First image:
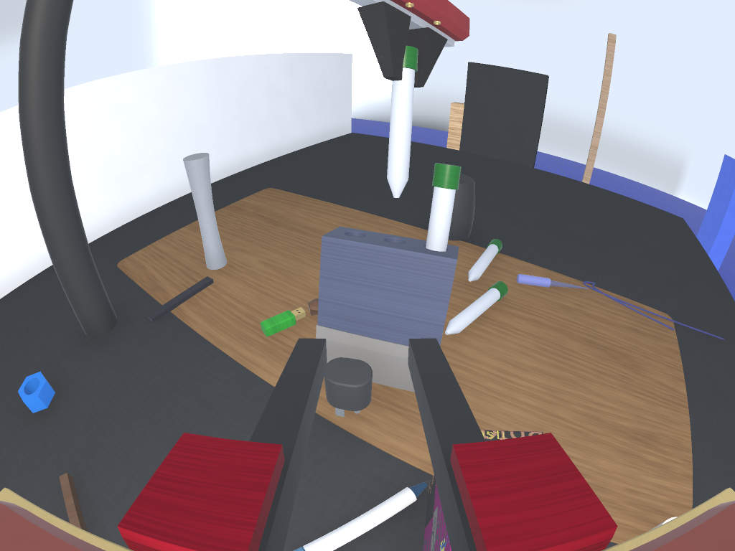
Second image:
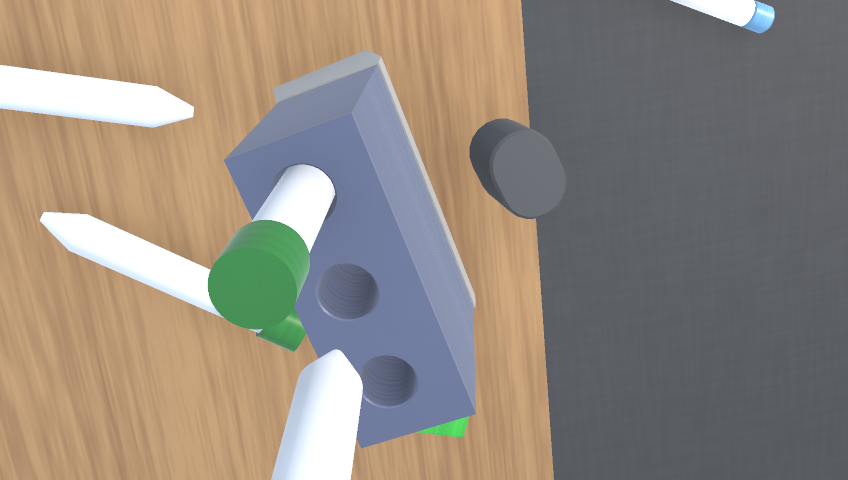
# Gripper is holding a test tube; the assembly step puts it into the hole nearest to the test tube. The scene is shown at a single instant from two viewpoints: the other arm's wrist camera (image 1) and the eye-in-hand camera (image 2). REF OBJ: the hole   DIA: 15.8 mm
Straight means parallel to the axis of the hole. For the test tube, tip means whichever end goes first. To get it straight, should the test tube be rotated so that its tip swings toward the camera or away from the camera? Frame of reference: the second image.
Away from the camera
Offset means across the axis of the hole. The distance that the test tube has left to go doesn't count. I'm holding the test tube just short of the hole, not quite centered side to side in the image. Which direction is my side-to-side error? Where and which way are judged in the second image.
Rightward.
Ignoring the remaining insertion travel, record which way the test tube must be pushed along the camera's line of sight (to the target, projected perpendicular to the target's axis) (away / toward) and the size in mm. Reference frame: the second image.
Toward, 1.9 mm
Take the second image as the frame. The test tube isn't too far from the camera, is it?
Yes, it is.
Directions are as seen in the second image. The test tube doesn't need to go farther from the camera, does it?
No, it doesn't.
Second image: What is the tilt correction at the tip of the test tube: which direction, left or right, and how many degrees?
Right, 2°
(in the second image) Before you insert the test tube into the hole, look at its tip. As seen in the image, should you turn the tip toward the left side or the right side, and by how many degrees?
The right side, 2 degrees
